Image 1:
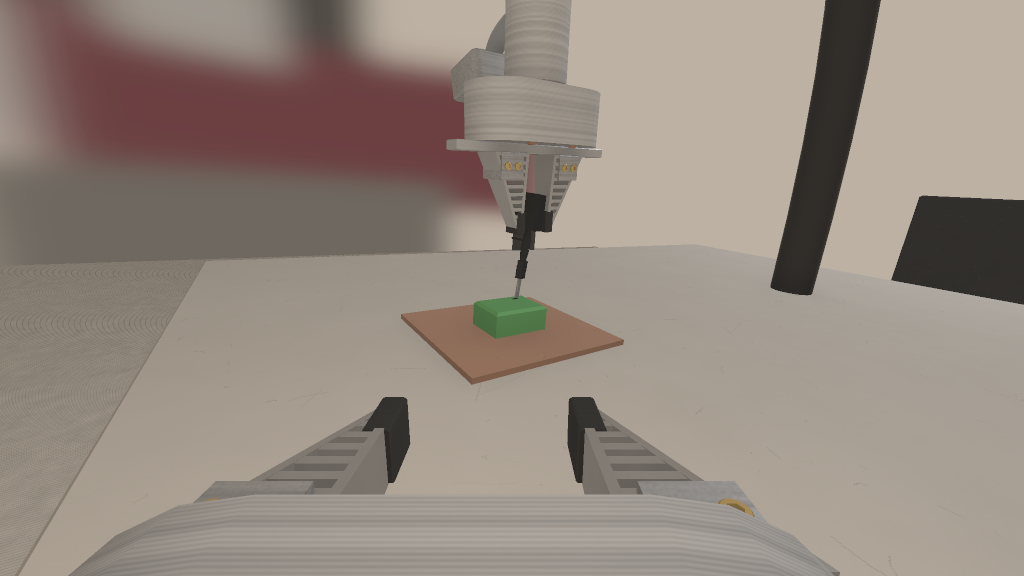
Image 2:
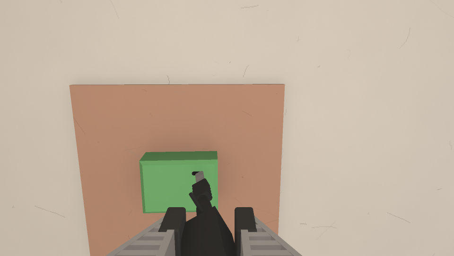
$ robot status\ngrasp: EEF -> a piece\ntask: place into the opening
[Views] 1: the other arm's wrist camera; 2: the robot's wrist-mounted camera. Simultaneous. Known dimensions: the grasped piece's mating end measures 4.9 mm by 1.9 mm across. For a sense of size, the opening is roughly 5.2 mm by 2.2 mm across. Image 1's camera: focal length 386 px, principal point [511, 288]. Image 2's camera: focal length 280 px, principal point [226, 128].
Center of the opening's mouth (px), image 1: [514, 298]
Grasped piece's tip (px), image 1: [516, 297]
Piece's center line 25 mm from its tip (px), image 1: [522, 265]
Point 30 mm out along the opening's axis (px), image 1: [517, 259]
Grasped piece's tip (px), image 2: [199, 173]
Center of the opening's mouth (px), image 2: [196, 173]
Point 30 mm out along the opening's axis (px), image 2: [193, 198]
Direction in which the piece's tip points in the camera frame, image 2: [-0.15, -0.24, 0.96]
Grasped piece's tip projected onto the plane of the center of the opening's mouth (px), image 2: [199, 173]
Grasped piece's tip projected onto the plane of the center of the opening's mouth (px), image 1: [516, 298]

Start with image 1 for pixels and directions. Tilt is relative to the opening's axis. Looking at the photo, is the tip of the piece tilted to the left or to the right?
To the left.

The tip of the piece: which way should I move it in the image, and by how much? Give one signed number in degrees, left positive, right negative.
-5°

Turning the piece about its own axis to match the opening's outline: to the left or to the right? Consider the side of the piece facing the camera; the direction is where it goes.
Left

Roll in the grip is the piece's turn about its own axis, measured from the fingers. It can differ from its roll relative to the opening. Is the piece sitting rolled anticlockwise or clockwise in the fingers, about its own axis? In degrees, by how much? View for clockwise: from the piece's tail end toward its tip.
Unclear from this view: probably between 17 degrees anticlockwise and 46 degrees anticlockwise. I'd look again from closer, or from another side.

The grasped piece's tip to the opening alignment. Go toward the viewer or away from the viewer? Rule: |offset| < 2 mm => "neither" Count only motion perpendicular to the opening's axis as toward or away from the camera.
neither

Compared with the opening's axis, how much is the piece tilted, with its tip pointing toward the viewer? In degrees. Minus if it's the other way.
+2

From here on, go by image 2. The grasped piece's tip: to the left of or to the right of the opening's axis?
Right
